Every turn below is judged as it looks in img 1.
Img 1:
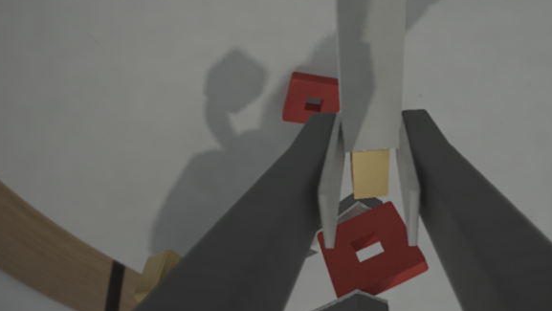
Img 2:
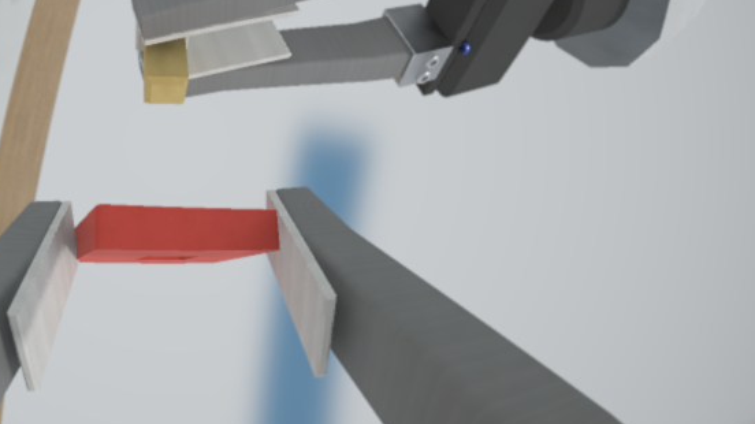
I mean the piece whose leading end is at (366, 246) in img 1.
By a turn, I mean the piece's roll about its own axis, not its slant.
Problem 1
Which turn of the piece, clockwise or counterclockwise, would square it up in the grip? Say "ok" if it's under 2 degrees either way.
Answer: Clockwise

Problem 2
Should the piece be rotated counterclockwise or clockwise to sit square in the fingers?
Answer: Clockwise
